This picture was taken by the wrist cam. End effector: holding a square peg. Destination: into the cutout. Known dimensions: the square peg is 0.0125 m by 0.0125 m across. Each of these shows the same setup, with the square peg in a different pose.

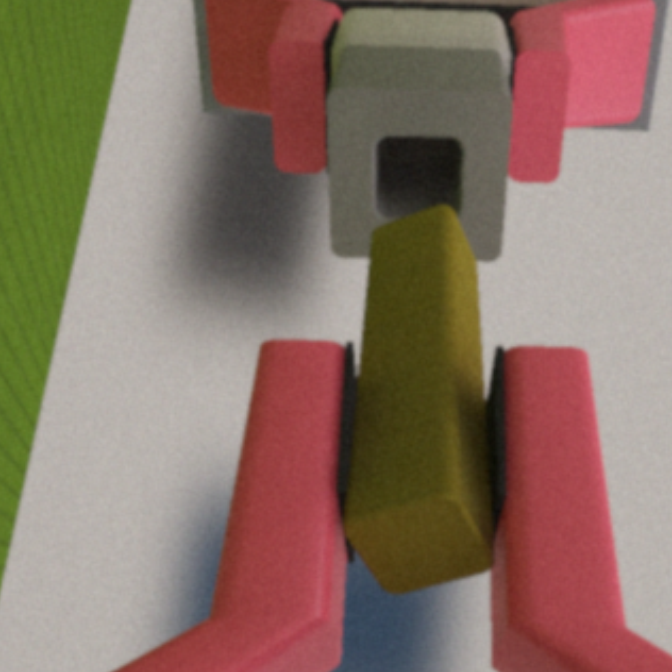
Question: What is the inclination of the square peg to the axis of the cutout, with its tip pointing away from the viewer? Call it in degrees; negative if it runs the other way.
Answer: -7
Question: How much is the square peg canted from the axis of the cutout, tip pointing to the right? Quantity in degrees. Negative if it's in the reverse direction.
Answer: 0
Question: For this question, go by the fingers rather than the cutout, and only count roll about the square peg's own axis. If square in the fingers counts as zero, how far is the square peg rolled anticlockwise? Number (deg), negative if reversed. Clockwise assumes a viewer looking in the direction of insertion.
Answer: +24
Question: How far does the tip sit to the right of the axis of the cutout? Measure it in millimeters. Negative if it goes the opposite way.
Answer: +1
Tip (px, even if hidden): [424, 249]
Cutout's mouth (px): [418, 179]
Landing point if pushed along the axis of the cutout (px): [425, 204]

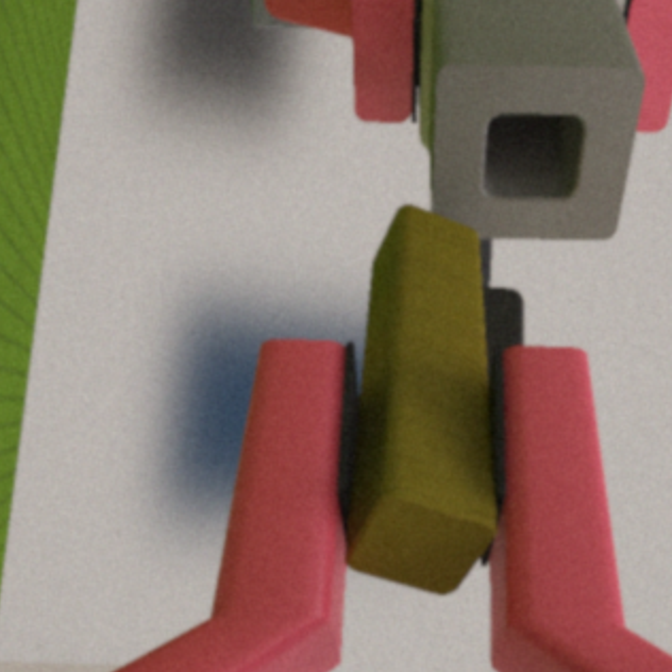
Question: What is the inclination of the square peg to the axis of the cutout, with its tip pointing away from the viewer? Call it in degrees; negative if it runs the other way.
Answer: +5
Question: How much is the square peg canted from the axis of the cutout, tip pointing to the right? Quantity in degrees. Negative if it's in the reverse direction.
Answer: +1
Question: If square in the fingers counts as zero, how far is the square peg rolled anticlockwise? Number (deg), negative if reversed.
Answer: -22
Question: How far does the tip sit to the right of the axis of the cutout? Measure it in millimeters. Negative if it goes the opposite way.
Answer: -16
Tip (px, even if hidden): [424, 249]
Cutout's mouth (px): [532, 158]
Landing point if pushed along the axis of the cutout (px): [424, 225]

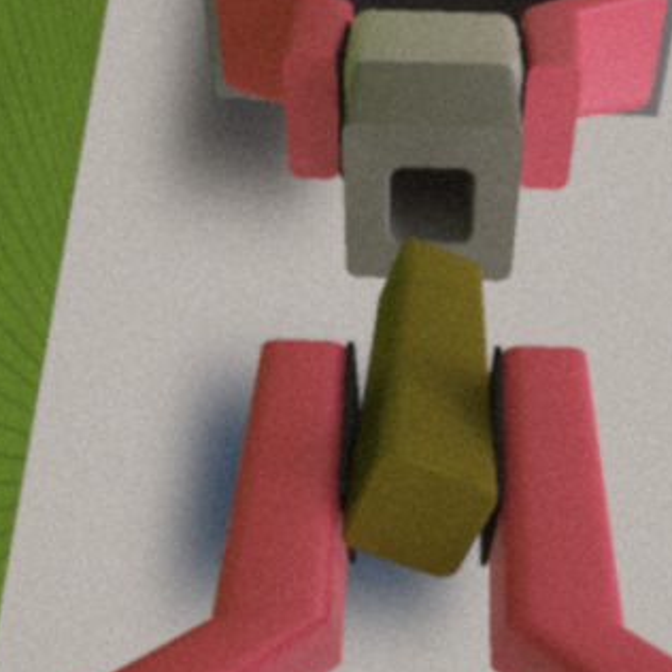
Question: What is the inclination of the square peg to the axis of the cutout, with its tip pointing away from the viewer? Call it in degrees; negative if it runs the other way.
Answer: +10
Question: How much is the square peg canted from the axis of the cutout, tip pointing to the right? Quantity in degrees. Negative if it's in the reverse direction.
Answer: +1
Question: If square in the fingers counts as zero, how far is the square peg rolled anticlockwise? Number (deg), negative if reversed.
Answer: -21
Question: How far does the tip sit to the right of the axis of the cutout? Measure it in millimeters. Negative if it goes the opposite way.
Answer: 0
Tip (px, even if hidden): [429, 286]
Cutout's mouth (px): [431, 206]
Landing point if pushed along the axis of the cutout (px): [430, 221]

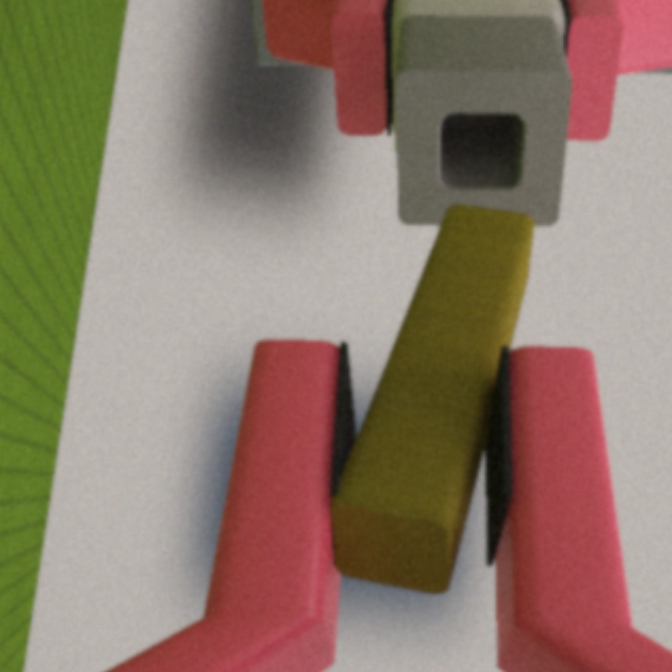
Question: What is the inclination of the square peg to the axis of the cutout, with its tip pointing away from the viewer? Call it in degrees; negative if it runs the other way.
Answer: -1
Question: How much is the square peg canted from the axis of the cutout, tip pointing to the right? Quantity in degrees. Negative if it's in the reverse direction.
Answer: +13
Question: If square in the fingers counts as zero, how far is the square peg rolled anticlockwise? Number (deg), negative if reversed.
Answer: +1
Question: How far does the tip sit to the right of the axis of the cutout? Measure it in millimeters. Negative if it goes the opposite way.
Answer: 0
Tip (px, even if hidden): [488, 244]
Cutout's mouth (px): [481, 152]
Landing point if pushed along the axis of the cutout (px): [481, 152]

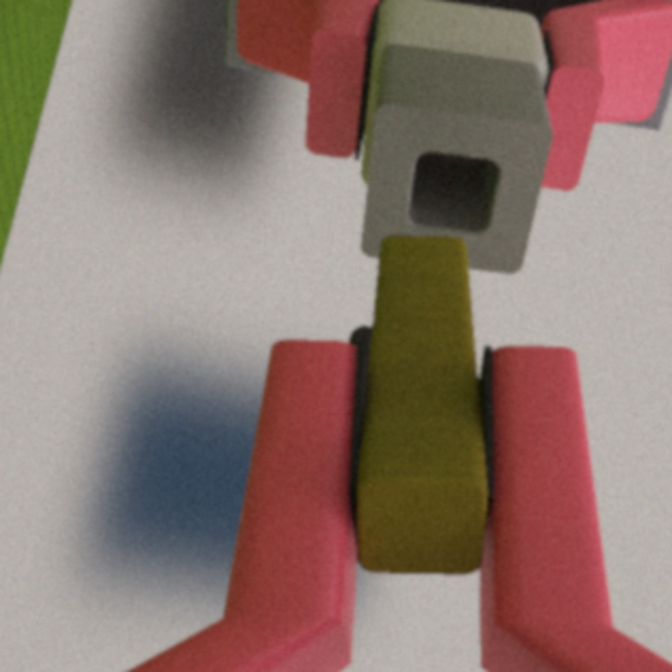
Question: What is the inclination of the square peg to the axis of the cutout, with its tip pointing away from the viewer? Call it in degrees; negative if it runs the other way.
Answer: +7
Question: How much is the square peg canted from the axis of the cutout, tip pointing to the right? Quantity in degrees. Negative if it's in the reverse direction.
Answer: -1
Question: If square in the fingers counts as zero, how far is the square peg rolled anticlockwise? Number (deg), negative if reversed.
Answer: 0
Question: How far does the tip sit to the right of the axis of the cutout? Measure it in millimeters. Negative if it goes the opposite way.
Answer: -5
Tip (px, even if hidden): [422, 274]
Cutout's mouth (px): [452, 194]
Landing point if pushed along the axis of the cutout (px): [424, 201]

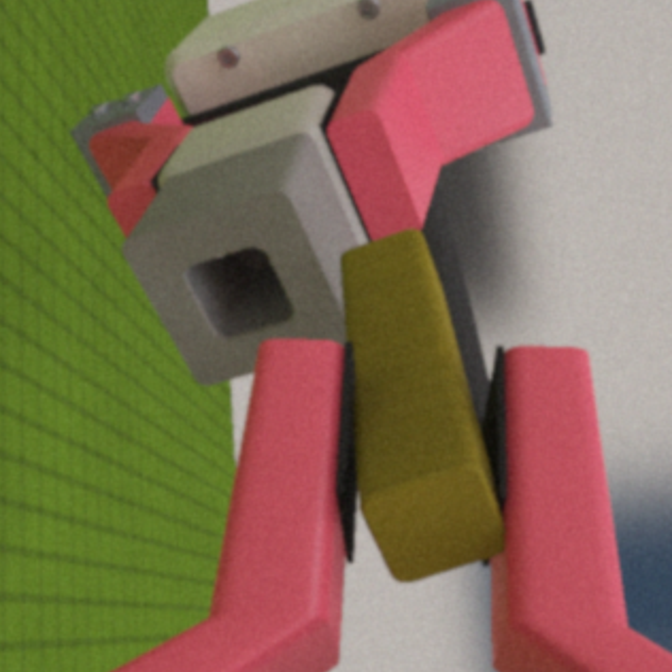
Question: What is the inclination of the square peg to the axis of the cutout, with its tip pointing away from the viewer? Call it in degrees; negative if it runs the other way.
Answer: +4
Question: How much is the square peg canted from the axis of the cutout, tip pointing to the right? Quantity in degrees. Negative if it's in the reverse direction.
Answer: -8
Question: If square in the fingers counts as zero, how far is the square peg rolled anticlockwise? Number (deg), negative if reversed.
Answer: +20
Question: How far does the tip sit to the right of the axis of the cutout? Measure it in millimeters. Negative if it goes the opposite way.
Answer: +21
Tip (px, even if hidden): [391, 275]
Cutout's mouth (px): [239, 294]
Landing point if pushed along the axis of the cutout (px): [394, 260]

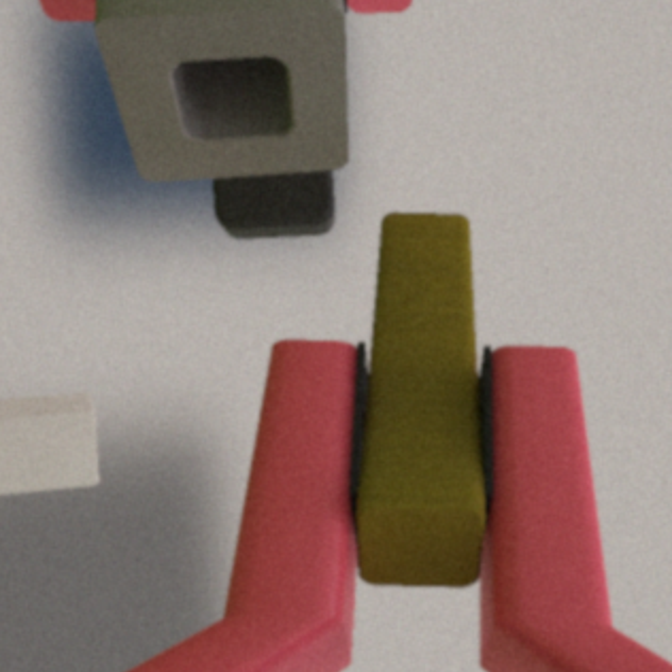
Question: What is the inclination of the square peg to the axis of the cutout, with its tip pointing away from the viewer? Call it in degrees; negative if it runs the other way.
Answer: +23
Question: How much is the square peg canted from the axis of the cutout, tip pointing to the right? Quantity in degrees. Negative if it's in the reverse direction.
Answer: +8
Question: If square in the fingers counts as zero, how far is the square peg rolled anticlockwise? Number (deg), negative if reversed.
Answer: 0
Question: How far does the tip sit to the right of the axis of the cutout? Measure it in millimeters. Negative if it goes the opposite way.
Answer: +23
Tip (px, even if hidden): [424, 249]
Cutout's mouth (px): [234, 102]
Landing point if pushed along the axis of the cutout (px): [418, 210]

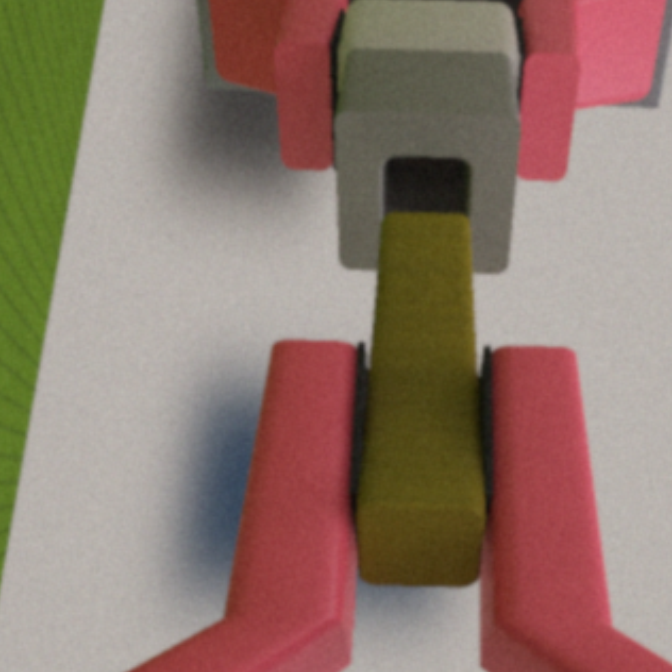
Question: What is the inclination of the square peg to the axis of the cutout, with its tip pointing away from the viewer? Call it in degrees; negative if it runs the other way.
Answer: 0
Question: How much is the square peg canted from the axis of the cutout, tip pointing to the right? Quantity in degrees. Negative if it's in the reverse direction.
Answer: 0
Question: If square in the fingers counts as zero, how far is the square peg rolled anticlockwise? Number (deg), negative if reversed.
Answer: 0
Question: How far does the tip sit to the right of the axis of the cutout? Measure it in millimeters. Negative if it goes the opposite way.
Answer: 0
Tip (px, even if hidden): [424, 249]
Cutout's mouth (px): [425, 197]
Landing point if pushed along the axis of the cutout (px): [425, 197]
